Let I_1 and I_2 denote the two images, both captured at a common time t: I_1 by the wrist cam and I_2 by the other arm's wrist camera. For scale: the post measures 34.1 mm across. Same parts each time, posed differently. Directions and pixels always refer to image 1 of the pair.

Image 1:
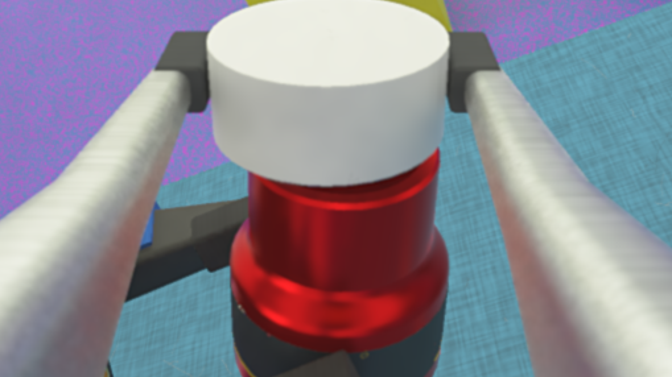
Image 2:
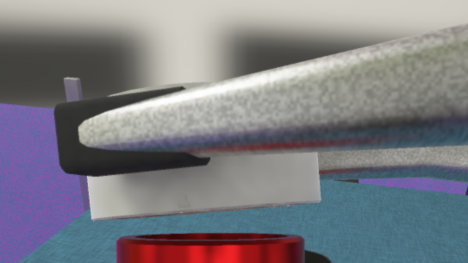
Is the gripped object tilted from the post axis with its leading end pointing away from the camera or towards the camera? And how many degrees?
Towards, 4.5°

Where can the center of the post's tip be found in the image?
(344, 145)

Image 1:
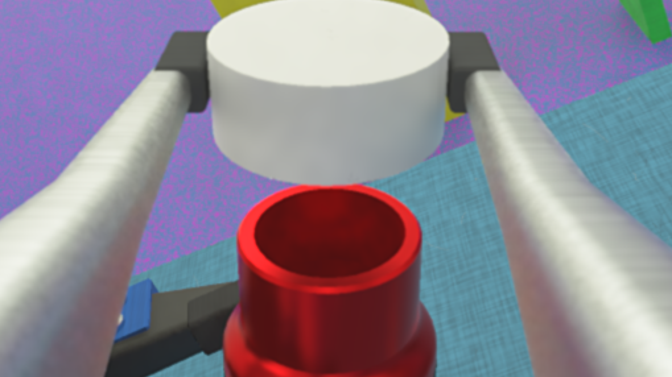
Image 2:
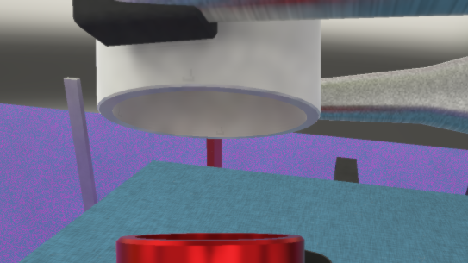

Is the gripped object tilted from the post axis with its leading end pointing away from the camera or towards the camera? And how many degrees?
0.0°

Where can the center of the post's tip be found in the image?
(329, 229)

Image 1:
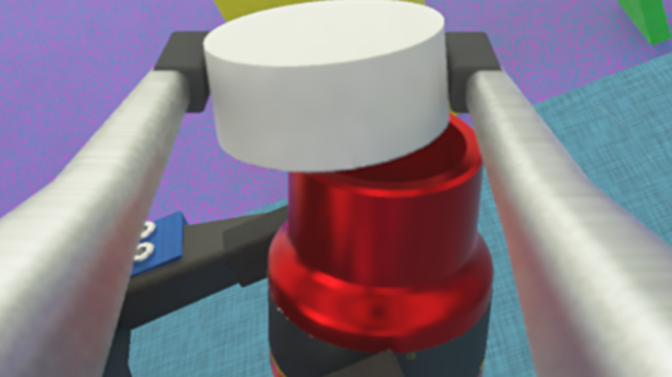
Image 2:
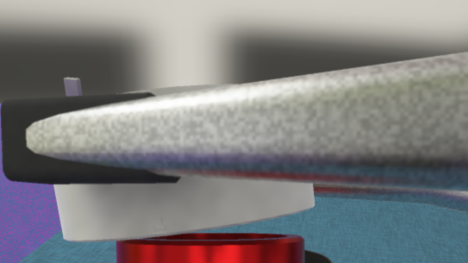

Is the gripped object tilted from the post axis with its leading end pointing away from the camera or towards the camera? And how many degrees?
Towards, 5.7°

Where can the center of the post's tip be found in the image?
(386, 139)

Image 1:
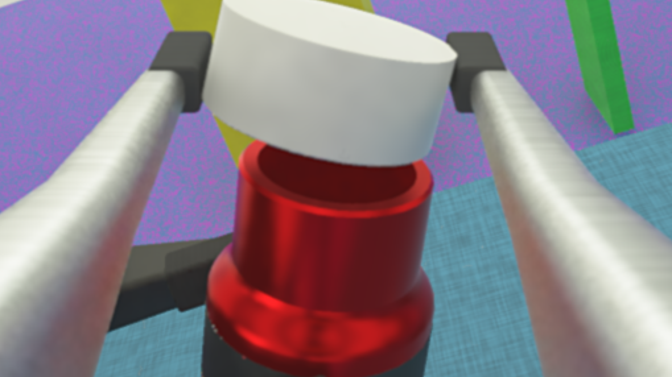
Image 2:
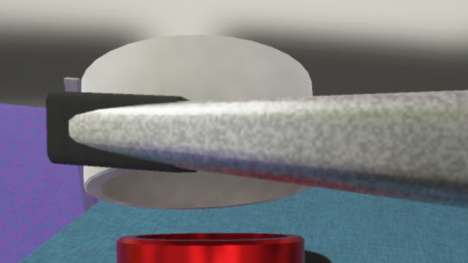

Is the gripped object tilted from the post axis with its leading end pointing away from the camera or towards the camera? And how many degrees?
Towards, 5.8°

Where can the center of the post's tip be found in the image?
(337, 164)

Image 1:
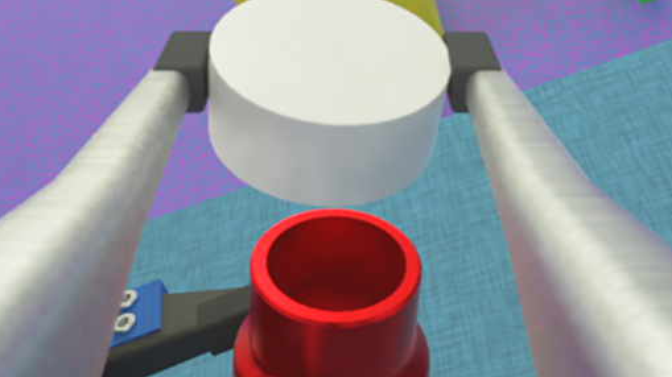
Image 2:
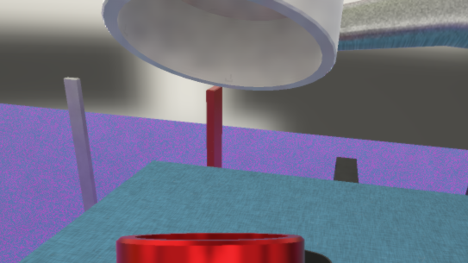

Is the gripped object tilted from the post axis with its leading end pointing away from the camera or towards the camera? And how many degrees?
Away, 6.8°

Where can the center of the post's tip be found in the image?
(336, 260)
